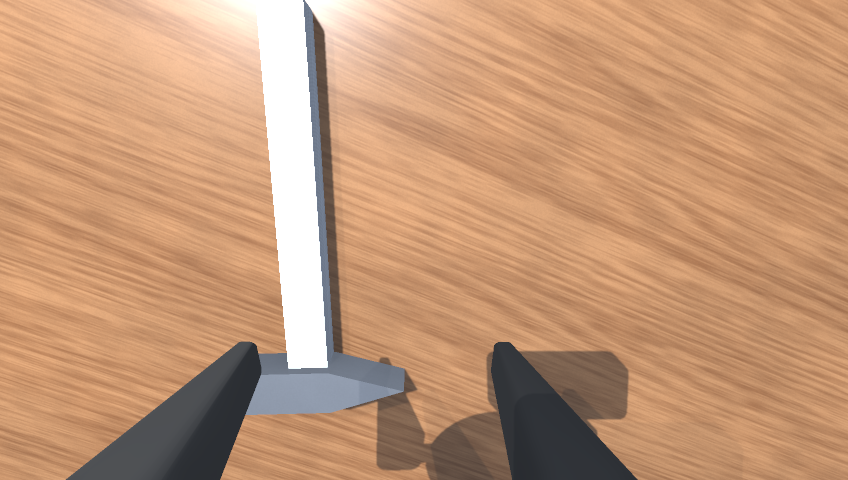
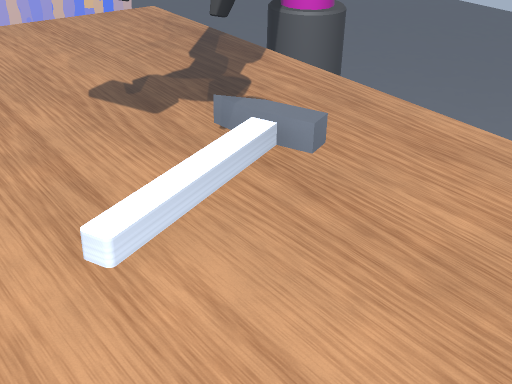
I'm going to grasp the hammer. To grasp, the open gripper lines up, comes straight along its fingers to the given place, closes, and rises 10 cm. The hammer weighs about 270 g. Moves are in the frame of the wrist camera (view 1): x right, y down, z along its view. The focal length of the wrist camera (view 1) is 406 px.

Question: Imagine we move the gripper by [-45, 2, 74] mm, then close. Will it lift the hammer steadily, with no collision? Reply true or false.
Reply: false
